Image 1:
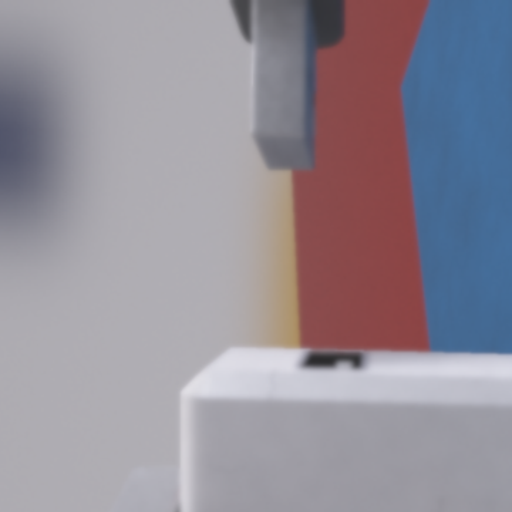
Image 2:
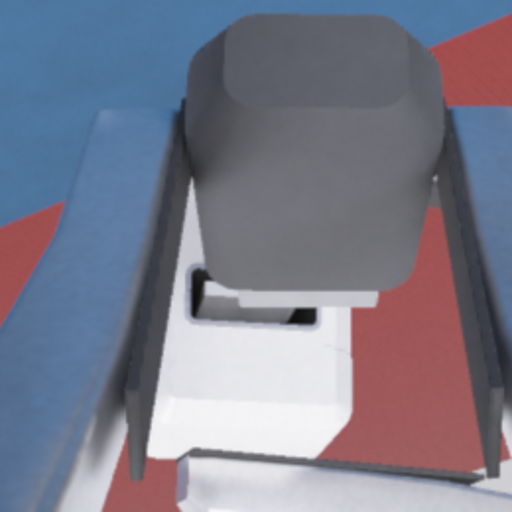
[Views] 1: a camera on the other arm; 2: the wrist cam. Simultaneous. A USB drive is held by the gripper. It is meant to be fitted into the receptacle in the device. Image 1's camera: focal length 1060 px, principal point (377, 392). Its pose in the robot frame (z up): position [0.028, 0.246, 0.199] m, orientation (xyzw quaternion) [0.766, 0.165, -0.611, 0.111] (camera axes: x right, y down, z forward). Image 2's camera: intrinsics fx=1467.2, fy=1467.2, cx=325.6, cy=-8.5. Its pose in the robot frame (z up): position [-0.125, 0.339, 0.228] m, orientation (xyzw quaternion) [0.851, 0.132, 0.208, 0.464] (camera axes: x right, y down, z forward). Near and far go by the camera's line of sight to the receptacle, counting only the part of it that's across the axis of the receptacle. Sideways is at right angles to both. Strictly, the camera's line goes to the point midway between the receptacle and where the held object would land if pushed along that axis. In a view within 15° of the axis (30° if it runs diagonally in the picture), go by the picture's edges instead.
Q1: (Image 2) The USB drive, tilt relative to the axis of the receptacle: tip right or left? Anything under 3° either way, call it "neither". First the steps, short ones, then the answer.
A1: Tip at (307, 283)
30 mm back along its center line: (313, 147)
If it were straight, that would be at (389, 146)
The difference has a component of 66.4 px left
At about 14.19 px/mm, that's 66.4 / 14.19 = 4.7 mm
Its back end leans asin(4.7 / 30) = 9° that way, so its tip points right
Answer: Right

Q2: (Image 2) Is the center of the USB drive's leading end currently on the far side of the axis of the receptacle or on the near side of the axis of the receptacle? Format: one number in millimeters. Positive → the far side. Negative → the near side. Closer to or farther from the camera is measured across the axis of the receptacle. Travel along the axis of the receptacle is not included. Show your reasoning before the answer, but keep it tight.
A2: Image 2: tip at (307, 283), receptacle at (253, 297)
Image 1: tip at (284, 154), receptacle at (333, 360)
Let g be the gap along the axis, d the offset away from image 2's camera, and s the offset to the right in image 2
s ≈ 3.8 mm
In image 2 it looks 3.2 mm out along the axis: 0.35 g + 0.94 d - 0.03 s = 3.2
In image 1 it looks 17.7 mm out along the axis: 0.99 g - 0.06 d - 0.11 s = 17.7
Solving: g = 18.1 mm, d = -3.2 mm
Answer: -3.2

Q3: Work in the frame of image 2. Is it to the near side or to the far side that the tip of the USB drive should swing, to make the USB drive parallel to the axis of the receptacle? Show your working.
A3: Tip at (307, 283)
30 mm back along its center line: (313, 147)
If it were straight, that would be at (389, 146)
The difference has a component of 35.1 px to the near side
At about 12.65 px/mm, that's 35.1 / 12.65 = 2.8 mm
Its back end leans asin(2.8 / 30) = 5° that way, so its tip points to the far side
Answer: Near side

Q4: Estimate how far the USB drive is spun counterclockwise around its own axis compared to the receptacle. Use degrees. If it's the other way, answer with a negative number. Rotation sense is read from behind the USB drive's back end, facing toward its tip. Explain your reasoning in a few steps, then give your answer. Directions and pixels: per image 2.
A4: Across its tip, its midline runs from (239, 282) to (375, 283)
Matched to the receptacle, that would run from (239, 283) to (375, 283)
So it's rolled about 0°
Answer: 0

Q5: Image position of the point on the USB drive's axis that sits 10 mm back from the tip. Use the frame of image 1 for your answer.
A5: (286, 39)

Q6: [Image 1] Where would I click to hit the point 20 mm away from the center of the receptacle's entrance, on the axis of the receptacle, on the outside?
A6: (338, 135)

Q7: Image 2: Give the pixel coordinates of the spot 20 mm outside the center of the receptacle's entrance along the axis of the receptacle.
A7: (290, 225)

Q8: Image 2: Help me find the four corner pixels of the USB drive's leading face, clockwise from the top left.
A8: (240, 258), (375, 259), (376, 308), (239, 307)

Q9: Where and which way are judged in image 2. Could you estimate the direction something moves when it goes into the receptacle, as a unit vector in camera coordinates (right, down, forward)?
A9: [-0.20, 0.49, 0.85]

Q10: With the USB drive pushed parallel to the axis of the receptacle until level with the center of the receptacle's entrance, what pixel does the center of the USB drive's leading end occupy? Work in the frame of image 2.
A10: (272, 342)

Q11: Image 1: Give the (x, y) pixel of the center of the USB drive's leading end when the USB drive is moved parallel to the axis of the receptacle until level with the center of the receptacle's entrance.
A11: (282, 361)

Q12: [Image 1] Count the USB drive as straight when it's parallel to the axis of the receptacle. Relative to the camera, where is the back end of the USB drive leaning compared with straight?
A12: Away from the camera

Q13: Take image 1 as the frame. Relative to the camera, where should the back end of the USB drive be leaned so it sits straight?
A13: Toward the camera
